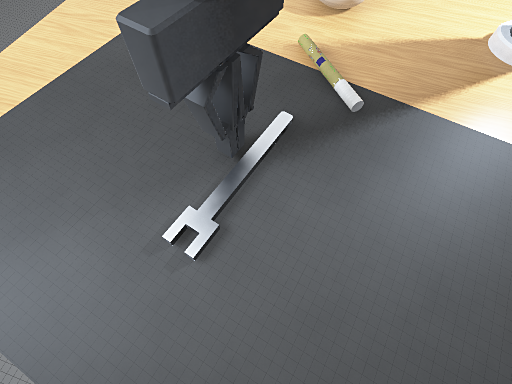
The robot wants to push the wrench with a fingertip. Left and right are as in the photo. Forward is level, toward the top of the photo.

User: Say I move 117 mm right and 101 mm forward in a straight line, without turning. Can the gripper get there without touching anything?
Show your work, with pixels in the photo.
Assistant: Path of the gripper's tip: (230, 146) to (327, 84)
Height above the table: 4 mm to 4 mm
After 39 mm, a finger hits the wrench at (264, 134).
Answer: No
